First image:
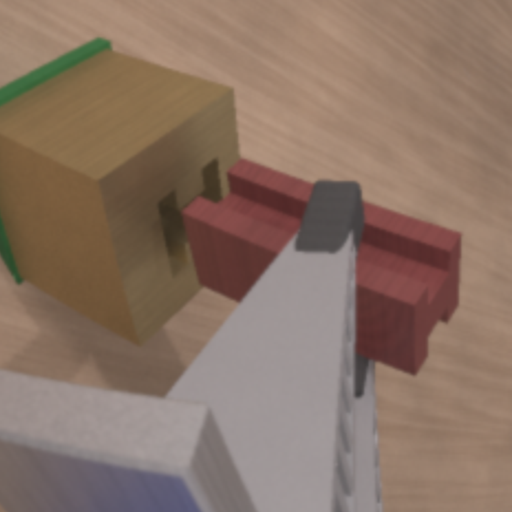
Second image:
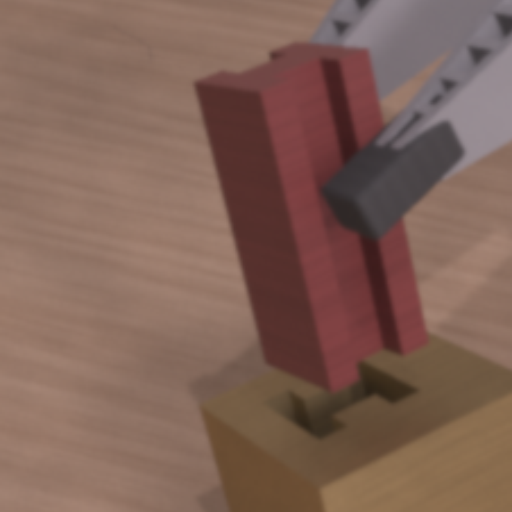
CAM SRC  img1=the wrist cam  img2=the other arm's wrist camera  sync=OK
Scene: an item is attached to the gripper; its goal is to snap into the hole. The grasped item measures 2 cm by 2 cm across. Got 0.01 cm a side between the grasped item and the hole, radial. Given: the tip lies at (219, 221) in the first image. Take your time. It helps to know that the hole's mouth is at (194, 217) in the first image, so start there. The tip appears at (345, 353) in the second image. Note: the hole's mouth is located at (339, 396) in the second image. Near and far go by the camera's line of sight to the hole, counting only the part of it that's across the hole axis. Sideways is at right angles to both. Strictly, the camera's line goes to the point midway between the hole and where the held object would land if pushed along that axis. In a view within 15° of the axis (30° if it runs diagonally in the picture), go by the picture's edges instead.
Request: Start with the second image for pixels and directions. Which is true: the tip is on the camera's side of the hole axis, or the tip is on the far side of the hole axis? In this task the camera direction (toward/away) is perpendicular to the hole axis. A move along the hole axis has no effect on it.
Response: Camera's side
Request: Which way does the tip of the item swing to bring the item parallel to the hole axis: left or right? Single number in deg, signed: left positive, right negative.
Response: 0
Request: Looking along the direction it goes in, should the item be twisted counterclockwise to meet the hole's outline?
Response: No.
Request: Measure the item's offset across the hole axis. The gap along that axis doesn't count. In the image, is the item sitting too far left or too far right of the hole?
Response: Right
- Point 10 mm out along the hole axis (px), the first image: (230, 232)
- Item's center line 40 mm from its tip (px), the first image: (390, 288)
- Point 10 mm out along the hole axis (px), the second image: (326, 345)
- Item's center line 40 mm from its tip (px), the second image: (293, 126)
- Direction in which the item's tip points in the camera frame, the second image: [0.24, 0.89, 0.39]
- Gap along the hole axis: 8.7 mm
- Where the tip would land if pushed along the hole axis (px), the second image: (356, 399)
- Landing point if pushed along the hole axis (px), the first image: (188, 208)
